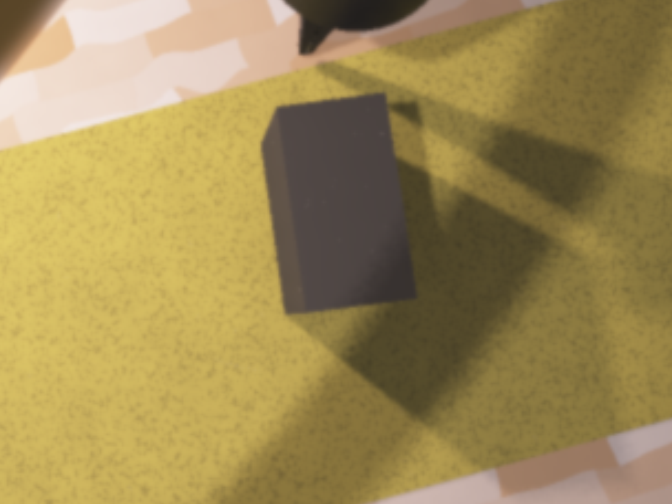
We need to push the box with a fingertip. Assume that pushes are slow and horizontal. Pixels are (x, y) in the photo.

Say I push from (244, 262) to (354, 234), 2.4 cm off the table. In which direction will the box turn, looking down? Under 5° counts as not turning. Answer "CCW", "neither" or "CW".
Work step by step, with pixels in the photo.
In the photo, it goes mostly right.
The center of mass is at (330, 213).
The push's line passes below the center of mass.
Pushing right, below the center of mass, turns it counterclockwise.
Answer: CCW
